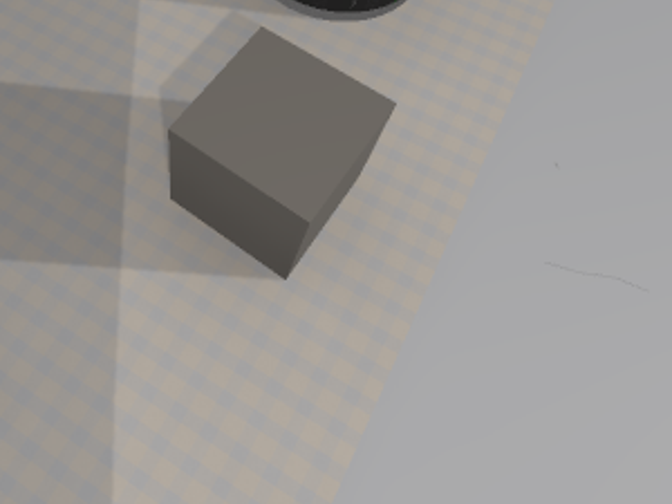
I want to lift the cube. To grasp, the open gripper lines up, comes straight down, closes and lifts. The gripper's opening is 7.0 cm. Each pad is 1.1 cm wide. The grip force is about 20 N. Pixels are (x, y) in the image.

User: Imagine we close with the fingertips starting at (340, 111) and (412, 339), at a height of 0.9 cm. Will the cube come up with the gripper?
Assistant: No
